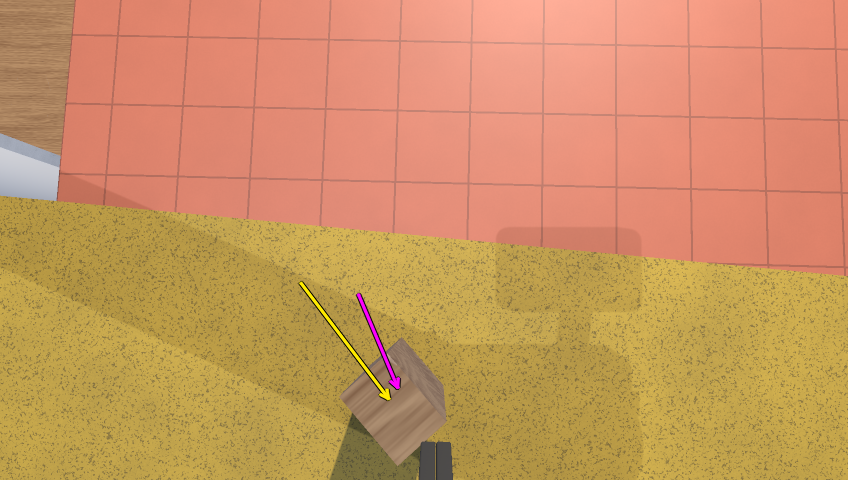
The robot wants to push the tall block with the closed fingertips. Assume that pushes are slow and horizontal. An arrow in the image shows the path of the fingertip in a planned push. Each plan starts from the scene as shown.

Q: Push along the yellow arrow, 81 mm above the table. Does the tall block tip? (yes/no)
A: yes

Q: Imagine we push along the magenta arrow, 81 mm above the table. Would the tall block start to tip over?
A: Yes.

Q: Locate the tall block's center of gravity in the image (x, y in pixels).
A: (400, 390)
